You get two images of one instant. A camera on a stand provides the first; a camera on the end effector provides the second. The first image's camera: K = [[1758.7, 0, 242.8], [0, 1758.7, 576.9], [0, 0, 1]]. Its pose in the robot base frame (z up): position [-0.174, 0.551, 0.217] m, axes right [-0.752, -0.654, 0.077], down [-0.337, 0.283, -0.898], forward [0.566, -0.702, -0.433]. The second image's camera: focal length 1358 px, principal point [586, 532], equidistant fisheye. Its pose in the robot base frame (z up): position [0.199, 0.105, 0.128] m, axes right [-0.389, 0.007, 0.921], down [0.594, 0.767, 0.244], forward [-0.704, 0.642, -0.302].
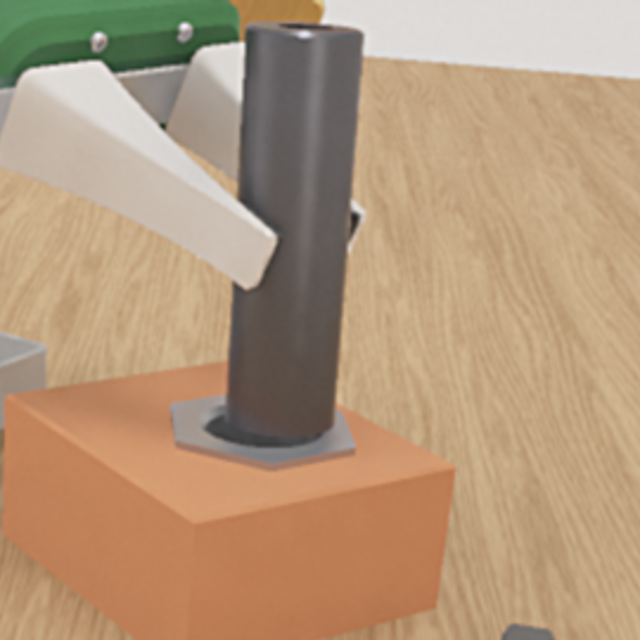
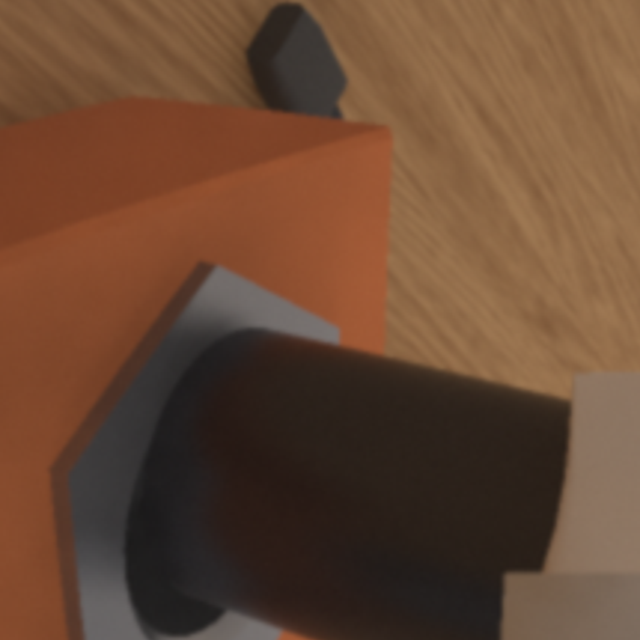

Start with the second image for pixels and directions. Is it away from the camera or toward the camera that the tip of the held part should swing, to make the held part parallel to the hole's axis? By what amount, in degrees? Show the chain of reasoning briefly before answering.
If it were straight, the held part would be seen about 57° from end-on
It's seen about 54° from end-on
Its back end leans 57 - 54 = 3° toward the camera, so its tip points away from the camera
Answer: toward, 3°
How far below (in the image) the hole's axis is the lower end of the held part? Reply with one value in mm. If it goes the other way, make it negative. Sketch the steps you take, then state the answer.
Tip at [235, 464], hole at [223, 509]
Gap along the axis ≈ 1.1 mm
Pushed straight in, it lands at [227, 462]
Its miss has a component of 46.3 px up in the image
Scale that way ≈ 9.08 px/mm
Offset = 46.3 / 9.08 = 5.1 mm
Answer: -5.1
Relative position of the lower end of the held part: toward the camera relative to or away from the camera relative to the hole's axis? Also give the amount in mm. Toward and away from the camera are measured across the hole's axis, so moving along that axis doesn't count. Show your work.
The second image: tip at [235, 464], hole at [223, 509]
The first image: tip at [279, 419], hole at [261, 424]
Let g be the gap along the axis, d the offset away from the second image's camera, and s the offset downward in the second image
s ≈ -5.1 mm
In the second image it looks -0.1 mm out along the axis: 0.84 g + 0.54 d + 0.01 s = -0.1
In the first image it looks 1.8 mm out along the axis: 0.94 g - 0.35 d - 0.04 s = 1.8
Solving: g = 1.1 mm, d = -1.7 mm
Answer: toward, 1.7 mm
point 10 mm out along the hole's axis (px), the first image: [264, 390]
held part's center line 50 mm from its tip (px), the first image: [291, 239]
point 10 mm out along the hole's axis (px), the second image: [298, 531]
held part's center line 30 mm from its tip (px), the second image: [471, 534]
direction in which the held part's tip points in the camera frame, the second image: [-0.90, -0.25, 0.36]
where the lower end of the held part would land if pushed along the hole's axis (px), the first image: [279, 423]
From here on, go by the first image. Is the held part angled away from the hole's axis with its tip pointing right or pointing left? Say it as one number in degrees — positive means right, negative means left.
1
